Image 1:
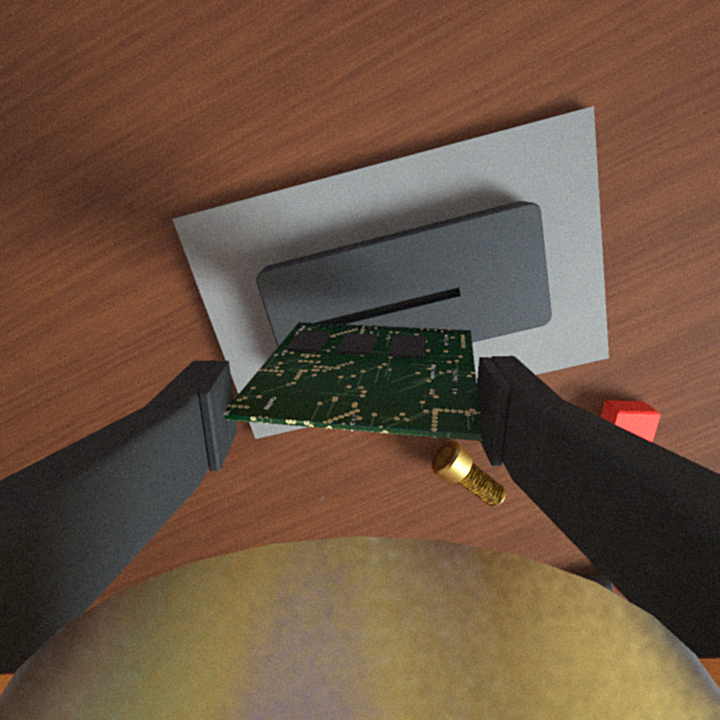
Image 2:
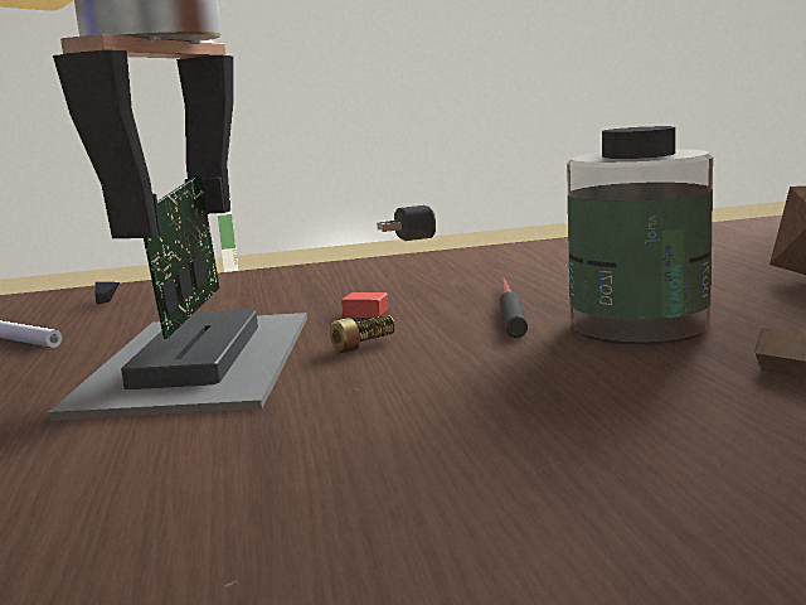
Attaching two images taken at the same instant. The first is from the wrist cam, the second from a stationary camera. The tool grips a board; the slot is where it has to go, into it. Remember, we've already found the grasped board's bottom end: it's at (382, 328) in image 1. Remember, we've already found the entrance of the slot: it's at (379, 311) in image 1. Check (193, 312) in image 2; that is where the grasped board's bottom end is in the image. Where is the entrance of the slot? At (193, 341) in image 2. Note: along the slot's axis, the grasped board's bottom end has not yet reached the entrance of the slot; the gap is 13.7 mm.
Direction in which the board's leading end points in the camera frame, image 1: [0.17, -0.41, 0.90]
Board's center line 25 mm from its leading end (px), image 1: (370, 361)

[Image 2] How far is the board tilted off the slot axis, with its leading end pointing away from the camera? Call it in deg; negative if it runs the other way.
+10.8
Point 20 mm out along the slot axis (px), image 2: (188, 299)
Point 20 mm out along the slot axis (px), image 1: (382, 329)

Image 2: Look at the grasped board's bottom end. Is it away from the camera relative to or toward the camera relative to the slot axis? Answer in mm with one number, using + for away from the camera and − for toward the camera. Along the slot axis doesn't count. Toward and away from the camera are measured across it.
-0.5
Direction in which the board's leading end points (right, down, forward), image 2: [0.06, 0.91, 0.42]

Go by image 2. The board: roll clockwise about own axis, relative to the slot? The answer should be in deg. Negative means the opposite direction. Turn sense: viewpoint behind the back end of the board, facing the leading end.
+13.4

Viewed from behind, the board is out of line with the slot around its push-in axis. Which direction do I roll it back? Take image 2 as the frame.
Counterclockwise
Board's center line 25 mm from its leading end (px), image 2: (184, 262)
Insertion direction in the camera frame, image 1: [-0.02, -0.37, 0.93]
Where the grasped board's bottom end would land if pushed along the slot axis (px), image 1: (380, 315)
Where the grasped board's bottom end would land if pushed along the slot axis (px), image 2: (197, 341)
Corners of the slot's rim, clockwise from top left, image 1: (298, 326), (459, 287), (460, 296), (301, 335)
